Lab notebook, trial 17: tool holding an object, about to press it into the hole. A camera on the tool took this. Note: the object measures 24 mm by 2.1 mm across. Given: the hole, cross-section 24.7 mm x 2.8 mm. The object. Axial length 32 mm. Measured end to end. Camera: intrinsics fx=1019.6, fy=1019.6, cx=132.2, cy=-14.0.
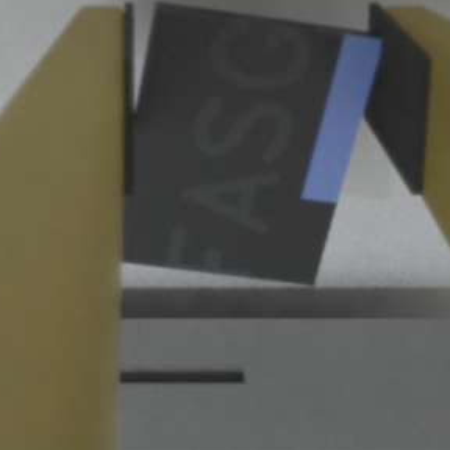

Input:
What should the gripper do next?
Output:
Swing the object's rear end 8° left and 14° toward the camera, pivoting on its leading end. Shift the object 6.7 mm left and 2.8 mm away from the camera. Then slide it straight in.
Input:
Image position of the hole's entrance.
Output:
(152, 374)
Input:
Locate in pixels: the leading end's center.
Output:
(211, 269)
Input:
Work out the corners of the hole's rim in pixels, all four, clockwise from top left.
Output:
(60, 365), (244, 365), (246, 383), (59, 383)
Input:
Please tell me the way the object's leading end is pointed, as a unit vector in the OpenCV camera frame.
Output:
[-0.16, 0.91, 0.38]
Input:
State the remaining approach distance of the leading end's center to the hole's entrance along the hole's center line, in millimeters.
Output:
25.5 mm
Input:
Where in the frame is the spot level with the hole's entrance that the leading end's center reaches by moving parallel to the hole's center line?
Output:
(202, 396)
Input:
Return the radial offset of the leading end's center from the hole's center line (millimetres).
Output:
7.2
